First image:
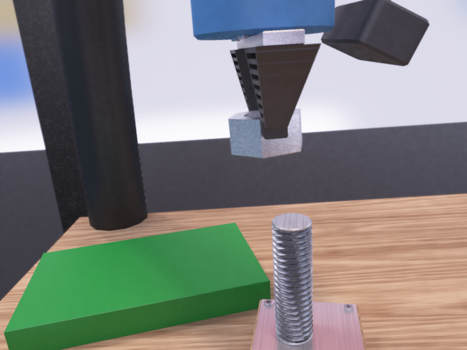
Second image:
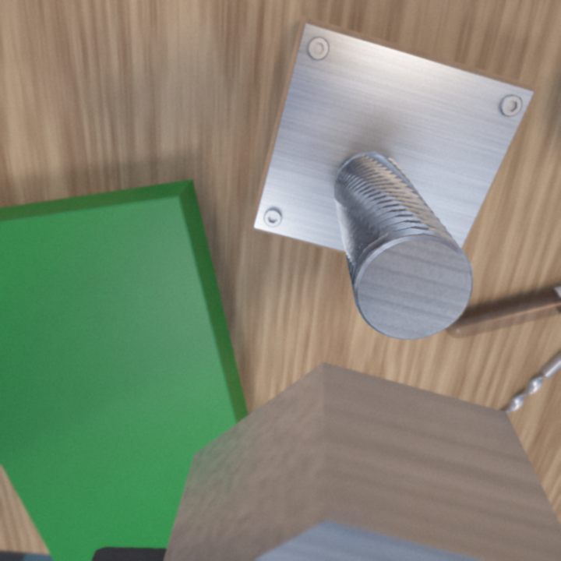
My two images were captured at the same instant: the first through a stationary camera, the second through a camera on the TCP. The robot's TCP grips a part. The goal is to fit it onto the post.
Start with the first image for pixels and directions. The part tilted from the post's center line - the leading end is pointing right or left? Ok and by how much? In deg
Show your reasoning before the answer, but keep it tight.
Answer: Leading end at [267, 148]
10 mm back along its center line: [266, 131]
If it were straight, that would be at [267, 131]
The difference has a component of 0.5 px left
At about 1.76 px/mm, that's 0.5 / 1.76 = 0.3 mm
Its back end leans asin(0.3 / 10) = 2° that way, so its leading end points right
Final answer: right, 2 degrees
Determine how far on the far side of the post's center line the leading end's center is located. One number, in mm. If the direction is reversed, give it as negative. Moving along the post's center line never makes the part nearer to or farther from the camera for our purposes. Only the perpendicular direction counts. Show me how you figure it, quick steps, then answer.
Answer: The first image: leading end at [267, 148], post at [291, 220]
The second image: leading end at [357, 493], post at [413, 291]
Let g be the gap along the axis, d the offset away from the first image's camera, and s the offset to the right in the first image
s ≈ -12.2 mm
In the first image it looks 41.5 mm out along the axis: 0.91 g + 0.41 d + 0.01 s = 41.5
In the second image it looks -17.0 mm across the axis (right is positive): -0.8 d + 0.6 s = -17.0
Solving: g = 40.3 mm, d = 12.1 mm
Final answer: 12.1
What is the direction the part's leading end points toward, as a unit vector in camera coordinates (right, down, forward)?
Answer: [0.10, 0.96, 0.28]
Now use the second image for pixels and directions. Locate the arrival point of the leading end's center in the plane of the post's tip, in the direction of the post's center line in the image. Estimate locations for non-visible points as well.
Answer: [339, 333]
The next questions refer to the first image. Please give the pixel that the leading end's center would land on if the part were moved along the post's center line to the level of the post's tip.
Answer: [270, 212]
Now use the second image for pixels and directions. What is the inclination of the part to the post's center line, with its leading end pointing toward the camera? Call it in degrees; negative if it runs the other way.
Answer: 1
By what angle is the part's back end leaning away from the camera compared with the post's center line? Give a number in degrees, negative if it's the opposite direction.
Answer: 1
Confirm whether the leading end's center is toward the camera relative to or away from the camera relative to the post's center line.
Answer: away
